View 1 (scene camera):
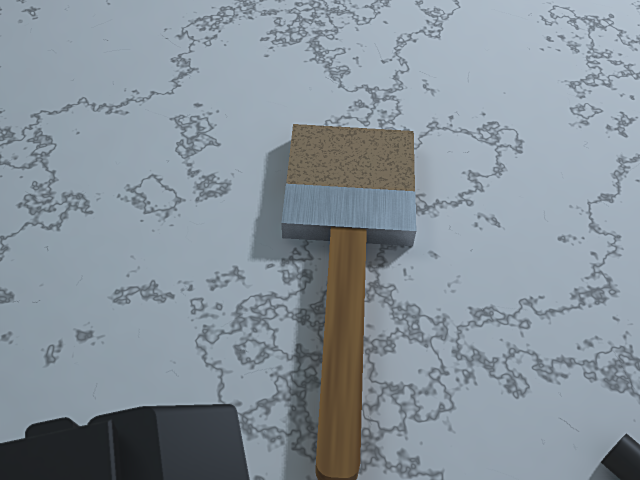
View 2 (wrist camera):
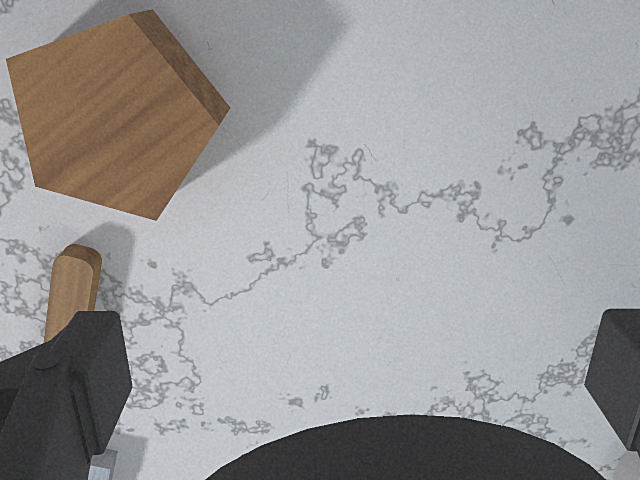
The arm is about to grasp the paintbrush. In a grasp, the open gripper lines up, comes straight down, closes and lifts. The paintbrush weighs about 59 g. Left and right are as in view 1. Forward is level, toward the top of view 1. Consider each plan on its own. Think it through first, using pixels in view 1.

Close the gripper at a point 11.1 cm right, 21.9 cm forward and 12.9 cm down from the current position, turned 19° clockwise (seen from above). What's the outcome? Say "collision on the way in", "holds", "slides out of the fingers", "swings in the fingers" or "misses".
Open fingertips: [252, 184] and [440, 202]
Their height above the table: 0.8 cm
Way in: clear.
The fingers overlap it by 0.5 cm from their tips.
Width at the pads: 6.8 cm
Once gripped, the pads press on it head-on.
Weight: about 59 g
Center of mass: [348, 233], 2.5 cm horizontally from the middle of where it's gripped
The pads can hold that.
Answer: holds

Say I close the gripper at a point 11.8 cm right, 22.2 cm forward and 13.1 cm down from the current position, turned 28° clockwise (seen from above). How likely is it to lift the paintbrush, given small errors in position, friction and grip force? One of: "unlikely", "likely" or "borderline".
Open fingertips: [269, 172] and [452, 211]
Their height above the table: 0.6 cm
Way in: clear.
The fingers overlap it by 0.7 cm from their tips.
Width at the pads: 7.0 cm
Once gripped, the pads press on it about 10° from head-on.
Weight: about 59 g
Center of mass: [348, 233], 2.8 cm horizontally from the middle of where it's gripped
The pads can hold that.
Answer: likely
